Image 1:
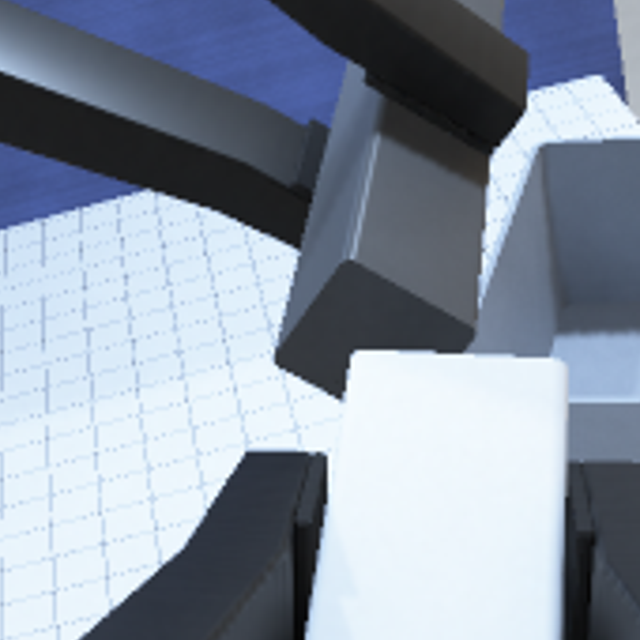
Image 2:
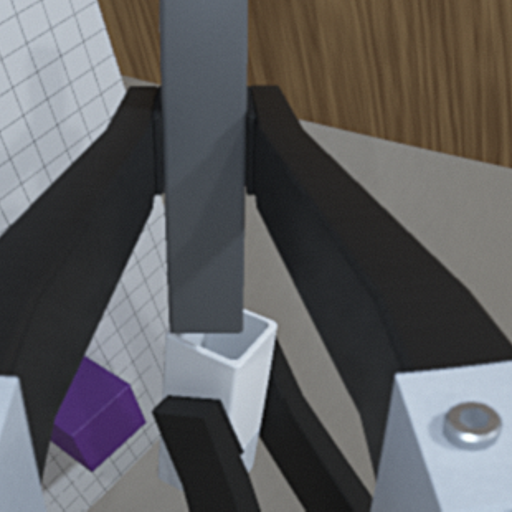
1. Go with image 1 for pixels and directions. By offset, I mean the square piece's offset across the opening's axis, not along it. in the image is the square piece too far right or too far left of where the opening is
too far left
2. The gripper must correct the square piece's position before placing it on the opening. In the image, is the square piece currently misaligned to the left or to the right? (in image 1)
To the left
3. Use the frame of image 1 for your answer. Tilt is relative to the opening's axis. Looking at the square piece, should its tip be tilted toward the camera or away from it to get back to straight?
away
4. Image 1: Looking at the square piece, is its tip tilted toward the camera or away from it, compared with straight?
toward
